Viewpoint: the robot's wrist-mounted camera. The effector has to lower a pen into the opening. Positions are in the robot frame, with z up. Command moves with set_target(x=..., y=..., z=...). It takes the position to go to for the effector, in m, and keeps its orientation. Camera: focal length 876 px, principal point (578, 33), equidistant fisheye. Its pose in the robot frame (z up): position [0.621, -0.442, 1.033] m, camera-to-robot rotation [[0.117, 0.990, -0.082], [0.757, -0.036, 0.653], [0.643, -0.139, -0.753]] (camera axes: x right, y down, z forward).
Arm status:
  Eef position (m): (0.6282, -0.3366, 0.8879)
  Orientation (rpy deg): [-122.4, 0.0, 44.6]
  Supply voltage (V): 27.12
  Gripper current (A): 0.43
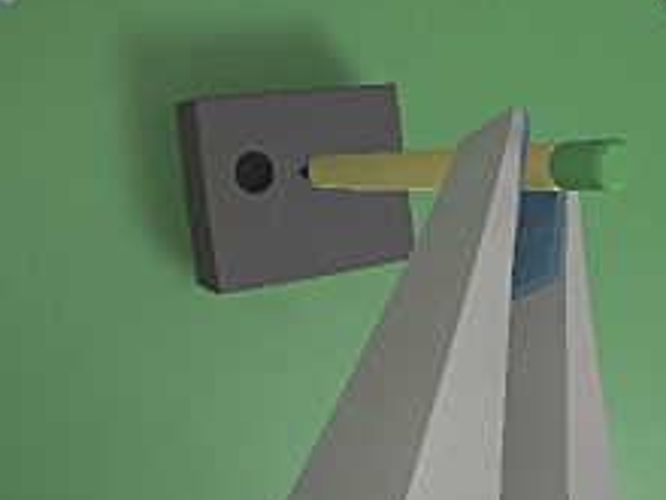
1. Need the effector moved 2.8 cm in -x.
set_target(x=0.6002, y=-0.3366, z=0.8879)
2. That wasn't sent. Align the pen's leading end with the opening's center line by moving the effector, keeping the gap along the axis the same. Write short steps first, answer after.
Now at (0.6282, -0.3366, 0.8879)
Move by (0.0002, -0.0002, 0.0000)
x: 0.6282 + 0.0002 = 0.6284
y: -0.3366 - 0.0002 = -0.3368
z: 0.8879 + 0.0000 = 0.8879
Answer: set_target(x=0.6284, y=-0.3368, z=0.8879)
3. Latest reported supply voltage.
27.12 V
